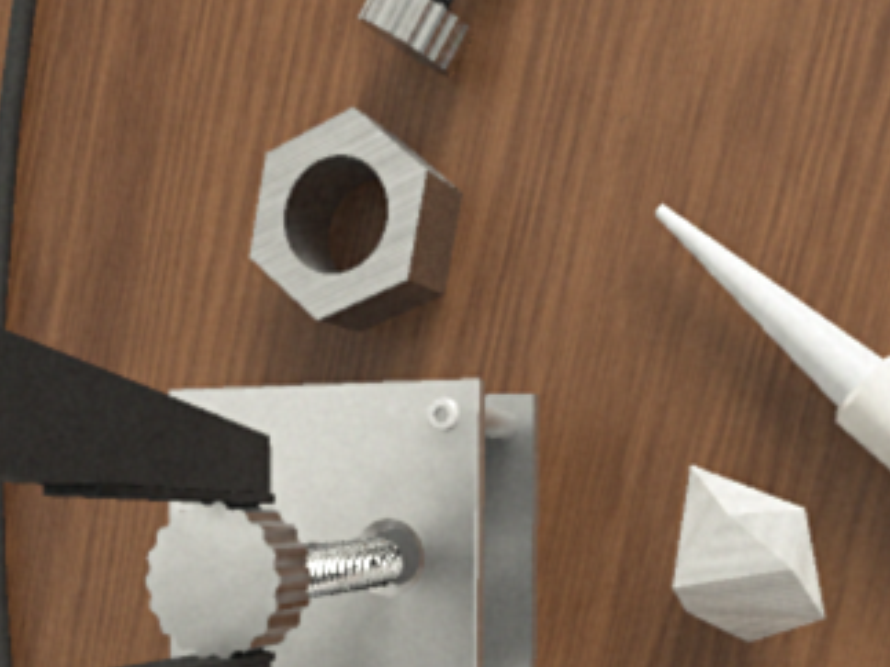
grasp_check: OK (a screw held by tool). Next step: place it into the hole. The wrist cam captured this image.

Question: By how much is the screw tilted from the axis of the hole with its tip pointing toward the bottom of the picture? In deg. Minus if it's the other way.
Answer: 0
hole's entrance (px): (389, 557)
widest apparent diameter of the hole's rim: 58 px
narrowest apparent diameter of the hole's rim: 52 px
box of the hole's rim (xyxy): [363, 528, 415, 586]
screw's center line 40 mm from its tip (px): (244, 577)
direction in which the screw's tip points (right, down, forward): [0.39, -0.03, 0.92]
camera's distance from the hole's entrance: 18.8 cm
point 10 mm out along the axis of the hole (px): (361, 560)
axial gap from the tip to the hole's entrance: 3.3 mm
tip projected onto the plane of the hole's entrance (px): (389, 560)
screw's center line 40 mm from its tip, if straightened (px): (244, 578)
